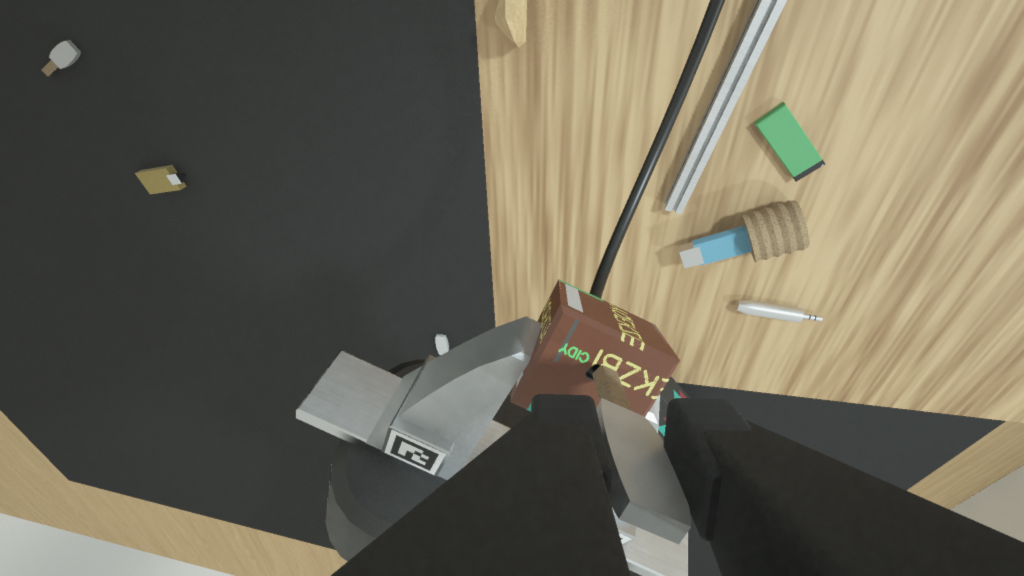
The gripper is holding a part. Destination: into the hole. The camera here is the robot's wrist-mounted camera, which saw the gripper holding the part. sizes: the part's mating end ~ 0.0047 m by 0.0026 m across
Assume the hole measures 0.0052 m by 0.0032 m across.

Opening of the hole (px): (600, 374)
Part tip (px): (606, 373)
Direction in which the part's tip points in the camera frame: [0.06, -0.26, 0.96]
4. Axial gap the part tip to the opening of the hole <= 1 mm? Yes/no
No
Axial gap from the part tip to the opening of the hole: 3.2 mm
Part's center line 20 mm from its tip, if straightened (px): (623, 432)
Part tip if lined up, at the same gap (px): (602, 382)
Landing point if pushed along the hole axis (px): (604, 366)
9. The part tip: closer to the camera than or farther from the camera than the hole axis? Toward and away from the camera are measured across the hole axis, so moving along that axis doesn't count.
Closer
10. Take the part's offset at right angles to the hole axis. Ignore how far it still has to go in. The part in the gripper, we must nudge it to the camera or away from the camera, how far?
Away from the camera, 1.5 mm.
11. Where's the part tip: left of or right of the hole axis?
Right
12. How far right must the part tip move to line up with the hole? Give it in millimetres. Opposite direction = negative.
-1.1
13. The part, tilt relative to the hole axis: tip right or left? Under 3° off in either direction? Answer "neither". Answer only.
neither
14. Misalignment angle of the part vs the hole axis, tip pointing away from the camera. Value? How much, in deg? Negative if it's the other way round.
-1.7
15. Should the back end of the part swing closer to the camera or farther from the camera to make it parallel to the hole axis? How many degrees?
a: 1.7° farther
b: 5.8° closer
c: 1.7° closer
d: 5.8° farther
c
